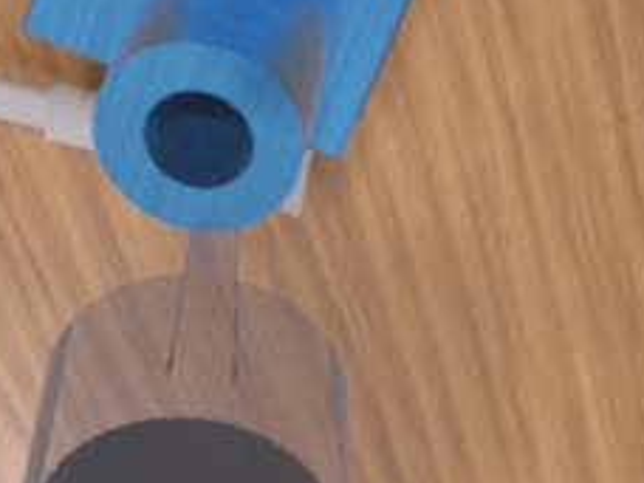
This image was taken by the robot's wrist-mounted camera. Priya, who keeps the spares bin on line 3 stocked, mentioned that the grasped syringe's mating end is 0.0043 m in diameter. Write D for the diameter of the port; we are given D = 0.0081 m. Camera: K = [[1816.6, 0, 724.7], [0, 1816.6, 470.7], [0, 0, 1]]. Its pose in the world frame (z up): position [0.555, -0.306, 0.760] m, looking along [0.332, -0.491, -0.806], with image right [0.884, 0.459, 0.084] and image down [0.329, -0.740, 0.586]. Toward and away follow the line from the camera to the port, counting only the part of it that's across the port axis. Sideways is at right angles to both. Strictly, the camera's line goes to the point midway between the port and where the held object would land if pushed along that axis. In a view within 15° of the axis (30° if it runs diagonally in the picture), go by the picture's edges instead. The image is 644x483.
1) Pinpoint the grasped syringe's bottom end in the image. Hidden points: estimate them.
(214,235)
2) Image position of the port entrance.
(198,140)
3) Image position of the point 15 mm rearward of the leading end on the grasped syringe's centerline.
(203,356)
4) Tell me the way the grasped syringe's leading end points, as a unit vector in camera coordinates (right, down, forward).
[-0.17, -0.62, 0.77]
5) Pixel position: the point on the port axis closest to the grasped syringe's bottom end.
(173,215)
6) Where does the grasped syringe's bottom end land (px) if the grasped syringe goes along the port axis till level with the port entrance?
(237,159)
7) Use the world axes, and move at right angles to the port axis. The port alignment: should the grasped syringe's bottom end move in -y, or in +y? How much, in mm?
+y, 0.3 mm
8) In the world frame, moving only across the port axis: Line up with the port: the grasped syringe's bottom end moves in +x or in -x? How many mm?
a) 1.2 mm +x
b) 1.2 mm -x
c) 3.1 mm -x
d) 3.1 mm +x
c
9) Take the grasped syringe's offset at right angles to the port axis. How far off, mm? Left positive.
-3.0 mm
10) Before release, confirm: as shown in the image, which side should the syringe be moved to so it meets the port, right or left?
Left
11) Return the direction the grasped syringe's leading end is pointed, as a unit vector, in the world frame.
[-0.10, 0.00, -1.00]
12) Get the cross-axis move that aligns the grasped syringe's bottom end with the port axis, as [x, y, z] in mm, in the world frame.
[-3.1, 0.3, 0.0]
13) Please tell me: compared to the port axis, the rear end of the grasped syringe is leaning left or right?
Right
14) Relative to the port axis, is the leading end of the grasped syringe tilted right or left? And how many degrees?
Left, 5°
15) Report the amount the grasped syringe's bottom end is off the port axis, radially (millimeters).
3.1 mm
